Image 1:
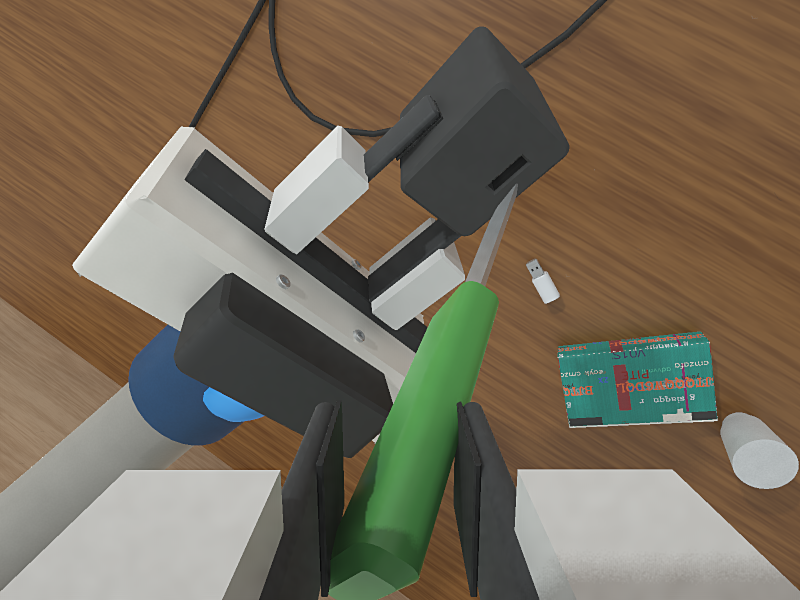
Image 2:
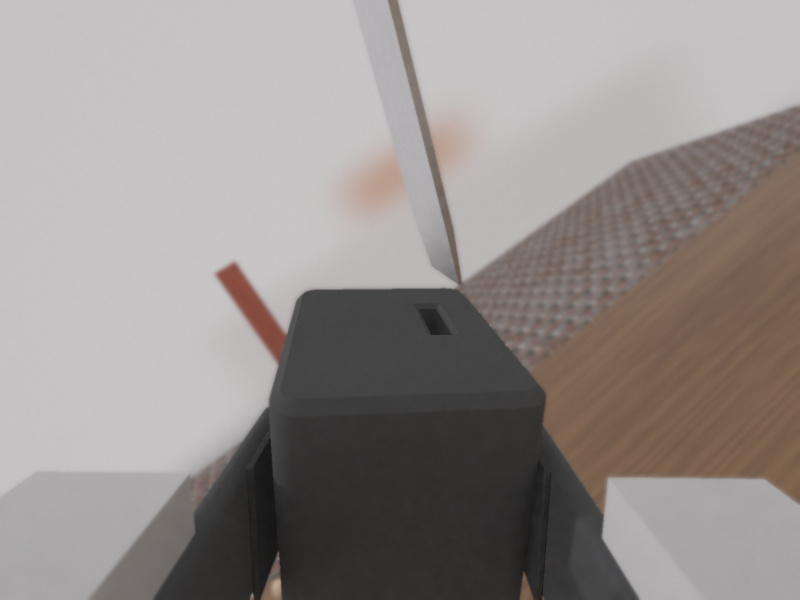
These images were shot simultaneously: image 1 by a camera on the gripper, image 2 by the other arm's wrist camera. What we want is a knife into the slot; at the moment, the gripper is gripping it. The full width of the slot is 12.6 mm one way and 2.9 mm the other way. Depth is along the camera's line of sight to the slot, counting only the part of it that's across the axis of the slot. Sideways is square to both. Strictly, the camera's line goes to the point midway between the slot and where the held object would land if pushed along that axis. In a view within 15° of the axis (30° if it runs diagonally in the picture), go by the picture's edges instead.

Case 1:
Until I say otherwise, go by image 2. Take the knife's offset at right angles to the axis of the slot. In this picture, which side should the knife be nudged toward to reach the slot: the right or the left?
It should be nudged toward the left.
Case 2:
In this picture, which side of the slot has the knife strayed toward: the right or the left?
It has strayed toward the right.
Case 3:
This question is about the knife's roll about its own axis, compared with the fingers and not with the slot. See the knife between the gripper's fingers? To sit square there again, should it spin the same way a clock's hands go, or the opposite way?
It should spin the opposite way to a clock's hands, by 29°.
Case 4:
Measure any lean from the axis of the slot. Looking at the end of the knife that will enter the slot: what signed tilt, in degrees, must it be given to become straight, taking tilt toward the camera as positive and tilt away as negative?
12°
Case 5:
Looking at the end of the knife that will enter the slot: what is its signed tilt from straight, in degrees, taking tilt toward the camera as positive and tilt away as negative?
-12°
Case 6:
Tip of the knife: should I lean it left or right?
Left.
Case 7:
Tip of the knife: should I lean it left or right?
Left.
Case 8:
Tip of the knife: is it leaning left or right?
Right.
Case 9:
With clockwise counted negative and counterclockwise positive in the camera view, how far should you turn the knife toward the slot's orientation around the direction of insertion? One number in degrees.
-13°
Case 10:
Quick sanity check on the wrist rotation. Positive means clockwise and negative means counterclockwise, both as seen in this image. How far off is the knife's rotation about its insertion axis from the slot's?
-13°
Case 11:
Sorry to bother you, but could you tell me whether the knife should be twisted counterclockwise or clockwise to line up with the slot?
Clockwise
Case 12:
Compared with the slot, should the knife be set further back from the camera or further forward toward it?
Further back
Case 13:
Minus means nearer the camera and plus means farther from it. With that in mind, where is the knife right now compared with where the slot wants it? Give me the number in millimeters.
-2 mm
